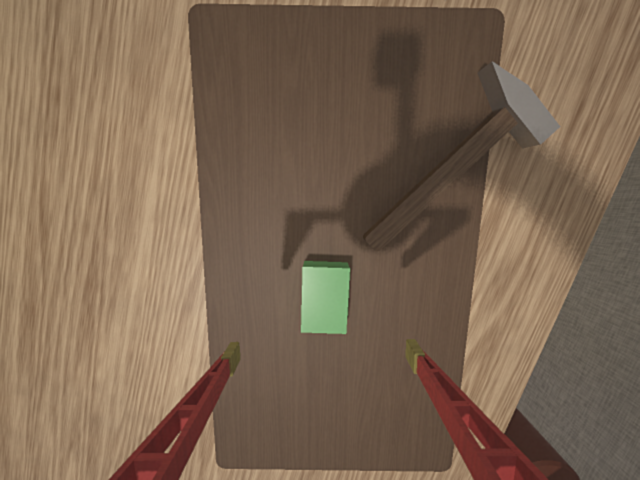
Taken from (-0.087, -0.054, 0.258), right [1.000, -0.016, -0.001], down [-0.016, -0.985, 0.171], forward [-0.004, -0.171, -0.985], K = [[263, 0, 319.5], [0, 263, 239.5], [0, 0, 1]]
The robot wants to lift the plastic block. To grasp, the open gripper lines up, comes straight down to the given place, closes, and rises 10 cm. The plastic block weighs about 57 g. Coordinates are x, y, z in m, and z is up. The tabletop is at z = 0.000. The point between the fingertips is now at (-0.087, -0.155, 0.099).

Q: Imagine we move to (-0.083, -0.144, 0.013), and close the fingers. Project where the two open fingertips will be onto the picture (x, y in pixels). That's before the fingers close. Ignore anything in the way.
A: (269, 289) and (381, 287)

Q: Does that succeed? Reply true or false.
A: true

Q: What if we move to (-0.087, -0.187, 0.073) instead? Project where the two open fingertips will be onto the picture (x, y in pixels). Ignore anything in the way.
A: (253, 368) and (393, 366)

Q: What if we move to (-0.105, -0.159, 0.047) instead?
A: (237, 320) and (364, 318)

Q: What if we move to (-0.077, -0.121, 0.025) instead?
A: (272, 269) and (391, 267)

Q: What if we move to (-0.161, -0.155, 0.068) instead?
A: (157, 328) and (297, 326)
